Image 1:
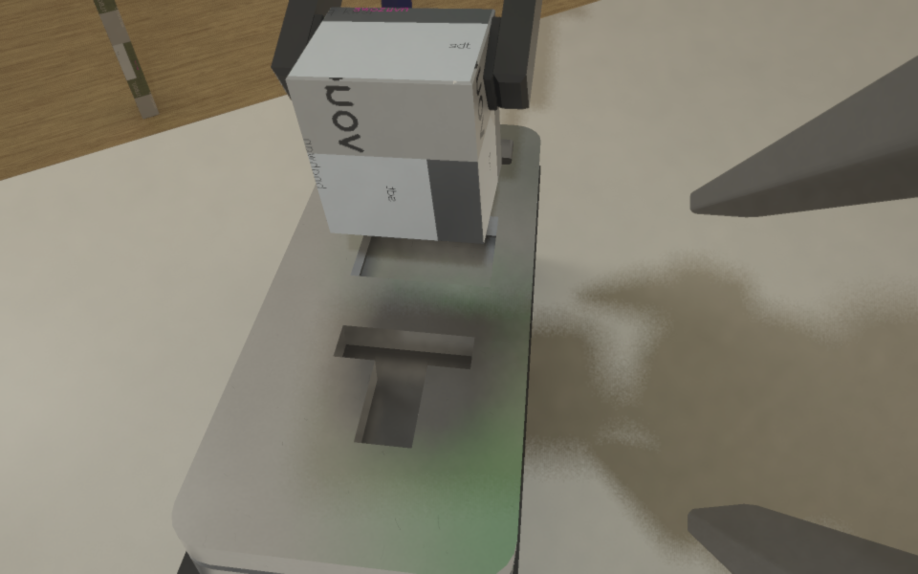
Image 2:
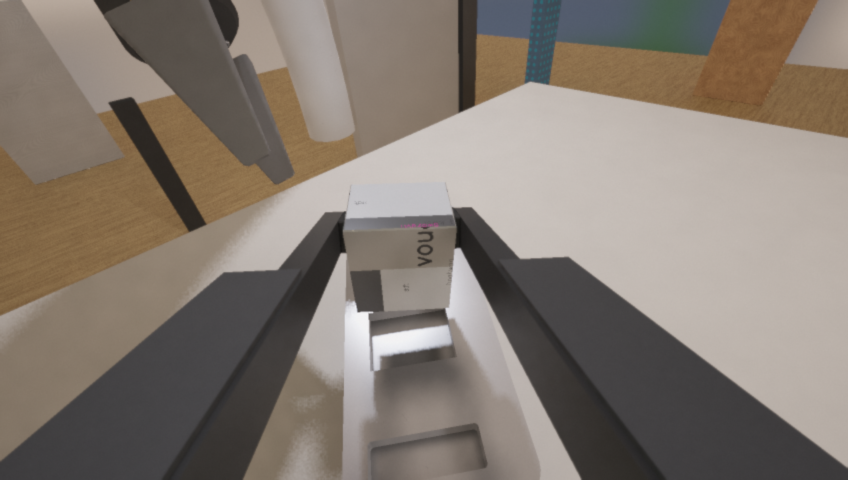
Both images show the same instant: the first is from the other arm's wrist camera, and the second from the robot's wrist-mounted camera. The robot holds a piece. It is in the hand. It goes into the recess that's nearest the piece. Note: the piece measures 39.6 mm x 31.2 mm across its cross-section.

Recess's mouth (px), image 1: (427,244)
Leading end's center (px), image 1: (419,198)
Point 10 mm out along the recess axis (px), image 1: (427,218)
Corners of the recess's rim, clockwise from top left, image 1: (372,207), (498,216), (490,287), (350,275)
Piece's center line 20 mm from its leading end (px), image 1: (409,136)
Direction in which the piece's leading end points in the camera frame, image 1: [0.08, 0.67, 0.74]
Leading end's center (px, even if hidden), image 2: (402,284)
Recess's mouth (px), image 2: (409,333)
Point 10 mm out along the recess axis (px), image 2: (408,322)
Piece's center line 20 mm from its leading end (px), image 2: (401,252)
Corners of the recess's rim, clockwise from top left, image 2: (367,313), (444,301), (456,357), (370,371)
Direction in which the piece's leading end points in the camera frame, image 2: [-0.01, 0.77, 0.64]
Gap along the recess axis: 25 mm
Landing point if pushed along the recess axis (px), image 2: (407,315)
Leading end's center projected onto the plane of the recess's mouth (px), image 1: (422,269)
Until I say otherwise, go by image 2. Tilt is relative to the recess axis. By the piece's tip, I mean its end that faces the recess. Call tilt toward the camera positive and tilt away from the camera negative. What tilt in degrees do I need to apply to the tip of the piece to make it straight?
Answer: -3.7°
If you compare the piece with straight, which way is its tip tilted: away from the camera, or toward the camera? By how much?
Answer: Toward the camera, 3.7 degrees
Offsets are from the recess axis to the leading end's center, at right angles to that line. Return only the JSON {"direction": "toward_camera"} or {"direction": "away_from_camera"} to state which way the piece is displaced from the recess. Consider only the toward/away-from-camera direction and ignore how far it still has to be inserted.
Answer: {"direction": "away_from_camera"}
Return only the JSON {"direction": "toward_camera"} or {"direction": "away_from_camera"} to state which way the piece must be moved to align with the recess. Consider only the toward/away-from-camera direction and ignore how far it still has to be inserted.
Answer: {"direction": "toward_camera"}
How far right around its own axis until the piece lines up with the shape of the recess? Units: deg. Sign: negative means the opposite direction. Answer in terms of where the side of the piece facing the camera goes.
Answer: 3.9
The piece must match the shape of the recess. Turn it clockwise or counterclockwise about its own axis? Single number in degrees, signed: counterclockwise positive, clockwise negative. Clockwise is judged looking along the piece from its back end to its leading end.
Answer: 3.9
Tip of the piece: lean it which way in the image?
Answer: Right
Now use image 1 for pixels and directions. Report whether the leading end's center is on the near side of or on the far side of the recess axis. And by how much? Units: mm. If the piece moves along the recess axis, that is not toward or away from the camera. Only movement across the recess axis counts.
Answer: 11 mm to the near side
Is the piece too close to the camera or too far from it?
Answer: Too close
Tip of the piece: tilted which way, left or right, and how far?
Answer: 5.0° to the right
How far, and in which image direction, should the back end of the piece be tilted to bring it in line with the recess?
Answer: 5.0° to the right
